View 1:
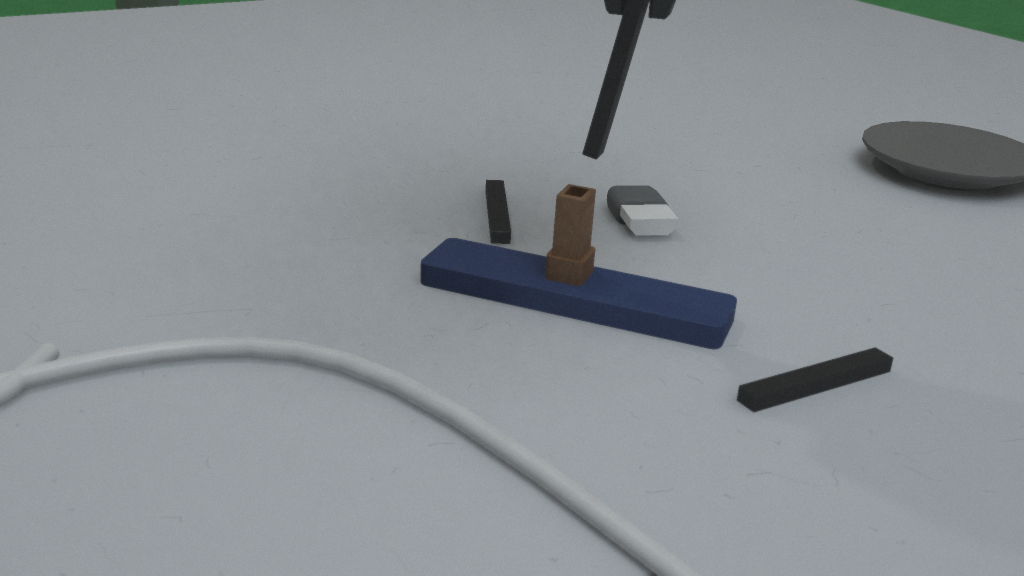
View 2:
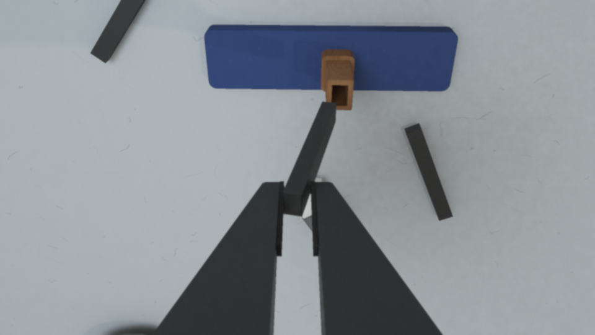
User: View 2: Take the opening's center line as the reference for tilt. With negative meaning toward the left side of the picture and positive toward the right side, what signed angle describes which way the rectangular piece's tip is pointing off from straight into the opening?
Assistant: +11°
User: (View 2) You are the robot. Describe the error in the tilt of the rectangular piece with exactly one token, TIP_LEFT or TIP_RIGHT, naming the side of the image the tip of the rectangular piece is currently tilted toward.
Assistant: TIP_RIGHT
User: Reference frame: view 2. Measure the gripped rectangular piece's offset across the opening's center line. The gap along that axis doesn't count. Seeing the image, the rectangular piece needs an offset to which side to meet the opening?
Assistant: The right
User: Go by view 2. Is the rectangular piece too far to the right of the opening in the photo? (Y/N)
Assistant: N
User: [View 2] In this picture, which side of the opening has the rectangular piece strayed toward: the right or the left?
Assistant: It has strayed toward the left.
